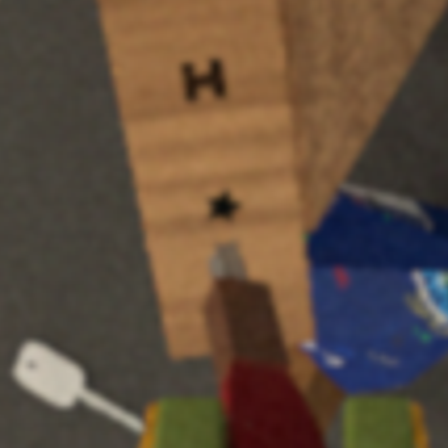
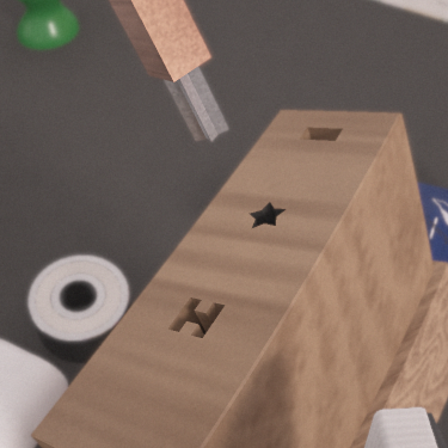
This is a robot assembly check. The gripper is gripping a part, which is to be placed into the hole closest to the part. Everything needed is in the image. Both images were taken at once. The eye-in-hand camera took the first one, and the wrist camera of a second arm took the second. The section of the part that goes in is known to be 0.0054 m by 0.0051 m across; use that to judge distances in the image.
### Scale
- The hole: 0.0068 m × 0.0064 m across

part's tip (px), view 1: (225, 252)
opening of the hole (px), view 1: (223, 206)
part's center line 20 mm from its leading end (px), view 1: (244, 332)
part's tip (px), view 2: (212, 133)
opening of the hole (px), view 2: (266, 215)
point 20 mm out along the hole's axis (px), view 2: (226, 116)
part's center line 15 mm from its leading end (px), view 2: (168, 45)
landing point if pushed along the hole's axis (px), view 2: (253, 231)
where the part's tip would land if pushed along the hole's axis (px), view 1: (222, 186)
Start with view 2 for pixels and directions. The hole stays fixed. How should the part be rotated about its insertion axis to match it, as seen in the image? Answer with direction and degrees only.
counterclockwise 24 degrees
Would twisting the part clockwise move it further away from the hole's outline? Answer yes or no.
Yes
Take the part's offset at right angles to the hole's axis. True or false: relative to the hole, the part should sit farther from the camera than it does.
True
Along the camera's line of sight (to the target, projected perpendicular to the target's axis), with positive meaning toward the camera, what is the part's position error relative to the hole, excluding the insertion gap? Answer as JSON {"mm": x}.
{"mm": 2.5}
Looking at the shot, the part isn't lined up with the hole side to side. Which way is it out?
Left
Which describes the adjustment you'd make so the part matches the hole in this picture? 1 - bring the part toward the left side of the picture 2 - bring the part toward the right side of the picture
2
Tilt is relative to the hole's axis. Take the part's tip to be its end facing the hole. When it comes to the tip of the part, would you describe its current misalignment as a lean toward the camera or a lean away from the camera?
Toward
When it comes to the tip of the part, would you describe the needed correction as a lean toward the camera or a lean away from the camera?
Away
